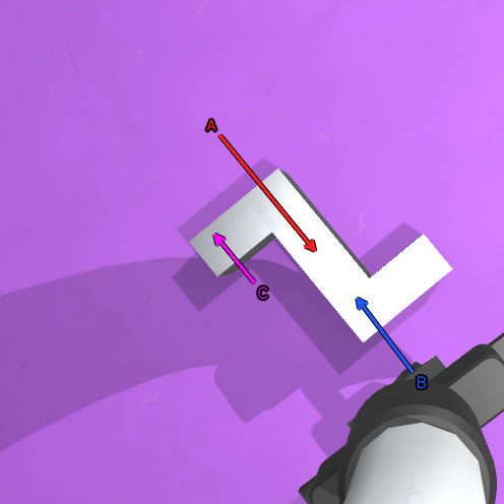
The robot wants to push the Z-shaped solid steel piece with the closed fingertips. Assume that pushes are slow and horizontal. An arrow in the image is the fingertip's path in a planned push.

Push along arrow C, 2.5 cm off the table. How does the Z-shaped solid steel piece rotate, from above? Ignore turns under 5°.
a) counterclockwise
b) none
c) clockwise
c
